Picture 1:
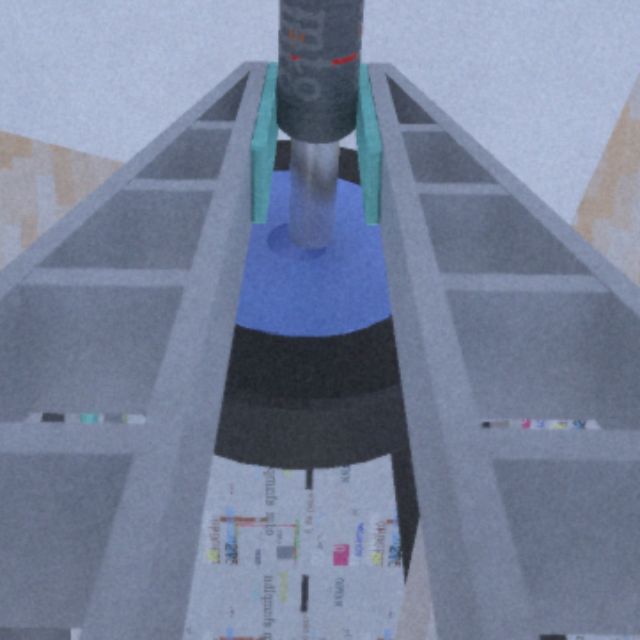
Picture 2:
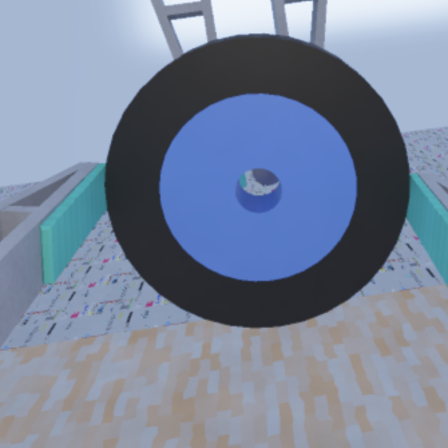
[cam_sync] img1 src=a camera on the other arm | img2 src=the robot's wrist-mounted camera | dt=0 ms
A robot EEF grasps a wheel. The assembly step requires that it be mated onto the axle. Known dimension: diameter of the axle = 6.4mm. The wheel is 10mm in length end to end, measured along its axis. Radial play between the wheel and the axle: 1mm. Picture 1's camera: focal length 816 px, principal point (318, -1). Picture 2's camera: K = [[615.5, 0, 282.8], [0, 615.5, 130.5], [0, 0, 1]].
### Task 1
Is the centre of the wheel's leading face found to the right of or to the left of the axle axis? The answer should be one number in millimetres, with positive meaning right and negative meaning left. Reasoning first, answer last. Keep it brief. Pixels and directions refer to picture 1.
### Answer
Leading end at (297, 241), axle at (311, 234)
Gap along the axis ≈ 1.5 mm
Pushed straight on, it lands at (297, 232)
Its miss has a component of 13.4 px left
Scale that way ≈ 7.23 px/mm
Offset = 13.4 / 7.23 = 1.9 mm
Answer: -1.9
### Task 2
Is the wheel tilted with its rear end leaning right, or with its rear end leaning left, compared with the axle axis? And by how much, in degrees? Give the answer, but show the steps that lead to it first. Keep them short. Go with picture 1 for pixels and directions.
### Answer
Leading end at (297, 241)
10 mm back along its center line: (291, 298)
If it were straight, that would be at (295, 298)
The difference has a component of 3.4 px left
At about 6.97 px/mm, that's 3.4 / 6.97 = 0.5 mm
Its rear end leans asin(0.5 / 10) = 3° that way, so its leading end points right
Answer: left, 3°
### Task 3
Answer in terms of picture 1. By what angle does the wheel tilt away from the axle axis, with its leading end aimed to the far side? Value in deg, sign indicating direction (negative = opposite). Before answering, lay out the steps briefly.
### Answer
Leading end at (297, 241)
10 mm back along its center line: (291, 298)
If it were straight, that would be at (295, 298)
The difference has a component of 0.4 px to the near side
At about 4.96 px/mm, that's 0.4 / 4.96 = 0.1 mm
Its rear end leans asin(0.1 / 10) = 1° that way, so its leading end points to the far side
Answer: 1
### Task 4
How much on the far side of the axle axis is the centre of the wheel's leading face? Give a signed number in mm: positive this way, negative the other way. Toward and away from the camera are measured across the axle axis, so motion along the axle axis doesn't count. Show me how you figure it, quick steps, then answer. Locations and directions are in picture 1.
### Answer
Picture 1: leading end at (297, 241), axle at (311, 234)
Picture 2: leading end at (259, 174), axle at (268, 170)
Let g be the gap along the axis, d the offset away from picture 1's camera, and s the offset to the right in picture 1
s ≈ -1.9 mm
In picture 1 it looks 1.0 mm out along the axis: 0.79 g - 0.61 d - 0.01 s = 1.0
In picture 2 it looks 0.6 mm out along the axis: 0.3 g + 0.95 d + 0.03 s = 0.6
Solving: g = 1.4 mm, d = 0.2 mm
Answer: 0.2
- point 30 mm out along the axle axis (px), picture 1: (303, 396)
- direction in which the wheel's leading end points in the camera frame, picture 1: [0.09, -0.93, -0.36]
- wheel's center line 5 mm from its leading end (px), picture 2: (258, 182)
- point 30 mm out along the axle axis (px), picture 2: (278, 228)
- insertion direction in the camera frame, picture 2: [-0.08, -0.23, 0.97]
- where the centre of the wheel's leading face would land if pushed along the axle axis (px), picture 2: (258, 172)
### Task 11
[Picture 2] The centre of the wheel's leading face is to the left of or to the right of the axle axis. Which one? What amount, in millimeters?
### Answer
left, 1.9 mm
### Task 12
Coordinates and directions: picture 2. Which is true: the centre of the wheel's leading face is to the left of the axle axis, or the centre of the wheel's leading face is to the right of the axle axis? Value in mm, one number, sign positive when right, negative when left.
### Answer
-1.9
